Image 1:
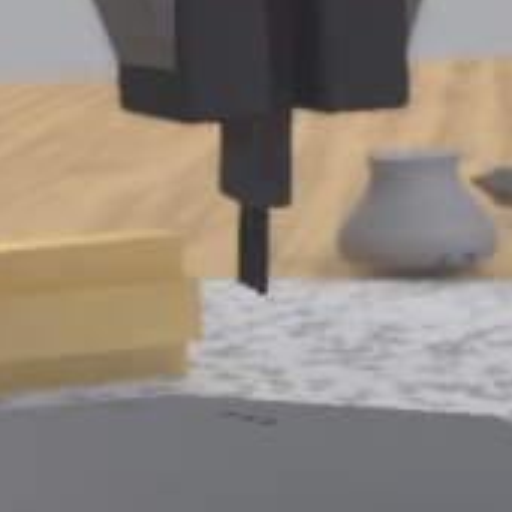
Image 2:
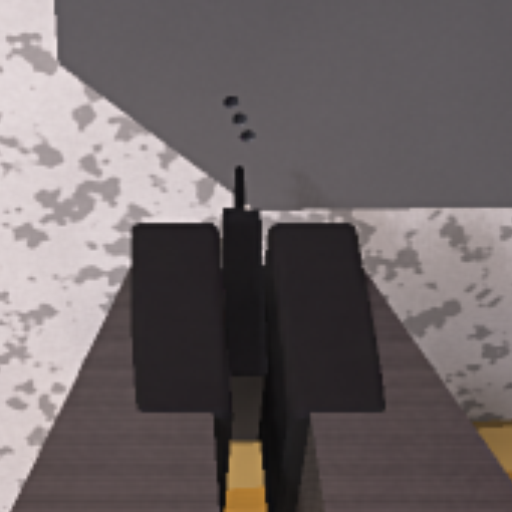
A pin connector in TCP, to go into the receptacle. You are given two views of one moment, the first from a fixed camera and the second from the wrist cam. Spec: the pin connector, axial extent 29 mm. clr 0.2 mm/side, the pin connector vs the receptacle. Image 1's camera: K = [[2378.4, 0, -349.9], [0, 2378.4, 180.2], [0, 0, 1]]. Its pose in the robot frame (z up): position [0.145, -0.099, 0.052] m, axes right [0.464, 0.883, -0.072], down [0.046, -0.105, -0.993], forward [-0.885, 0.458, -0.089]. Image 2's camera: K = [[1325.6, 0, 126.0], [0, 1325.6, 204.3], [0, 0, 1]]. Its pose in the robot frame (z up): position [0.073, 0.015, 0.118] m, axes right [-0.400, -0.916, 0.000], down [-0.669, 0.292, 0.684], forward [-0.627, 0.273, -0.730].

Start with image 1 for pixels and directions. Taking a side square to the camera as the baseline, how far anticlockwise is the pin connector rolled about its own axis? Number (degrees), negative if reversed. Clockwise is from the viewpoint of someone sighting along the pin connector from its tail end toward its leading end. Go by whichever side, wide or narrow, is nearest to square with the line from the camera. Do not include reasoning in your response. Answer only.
18
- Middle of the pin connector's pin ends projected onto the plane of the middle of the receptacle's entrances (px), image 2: (231, 117)
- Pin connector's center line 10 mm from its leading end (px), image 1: (254, 174)
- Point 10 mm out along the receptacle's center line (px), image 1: (241, 304)
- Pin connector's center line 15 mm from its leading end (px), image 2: (240, 295)
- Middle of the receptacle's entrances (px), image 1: (247, 417)
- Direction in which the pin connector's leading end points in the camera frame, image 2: [0.05, -0.64, 0.76]
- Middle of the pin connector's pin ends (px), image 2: (237, 190)
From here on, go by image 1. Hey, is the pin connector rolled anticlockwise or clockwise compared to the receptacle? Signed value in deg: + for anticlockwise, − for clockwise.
-24
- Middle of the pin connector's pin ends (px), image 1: (252, 288)
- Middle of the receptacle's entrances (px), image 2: (239, 119)
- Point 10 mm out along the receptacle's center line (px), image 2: (246, 183)
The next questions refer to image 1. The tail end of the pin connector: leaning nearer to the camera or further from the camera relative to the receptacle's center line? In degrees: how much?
Nearer, 2°
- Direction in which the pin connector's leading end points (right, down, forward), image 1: [0.02, 0.99, 0.14]
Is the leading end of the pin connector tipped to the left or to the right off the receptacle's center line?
Left
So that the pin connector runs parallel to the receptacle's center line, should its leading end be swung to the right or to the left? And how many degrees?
Right, 4°
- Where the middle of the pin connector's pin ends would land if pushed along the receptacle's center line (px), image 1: (259, 417)
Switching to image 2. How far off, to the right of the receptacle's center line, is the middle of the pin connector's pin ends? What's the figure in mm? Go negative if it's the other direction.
-1
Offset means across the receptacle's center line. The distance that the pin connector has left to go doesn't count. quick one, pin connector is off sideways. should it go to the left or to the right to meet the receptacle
to the right
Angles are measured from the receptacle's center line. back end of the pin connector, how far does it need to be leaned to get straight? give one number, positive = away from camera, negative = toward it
+3°
